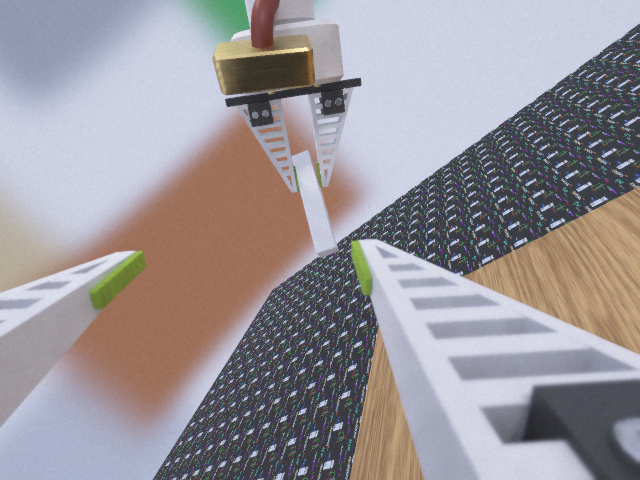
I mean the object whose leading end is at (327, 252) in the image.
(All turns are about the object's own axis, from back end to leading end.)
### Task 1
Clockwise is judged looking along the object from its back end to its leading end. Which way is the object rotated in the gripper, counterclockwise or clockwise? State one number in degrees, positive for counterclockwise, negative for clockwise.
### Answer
-15
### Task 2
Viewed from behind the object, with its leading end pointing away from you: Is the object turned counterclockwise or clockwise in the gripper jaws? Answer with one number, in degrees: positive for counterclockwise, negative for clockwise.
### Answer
-15
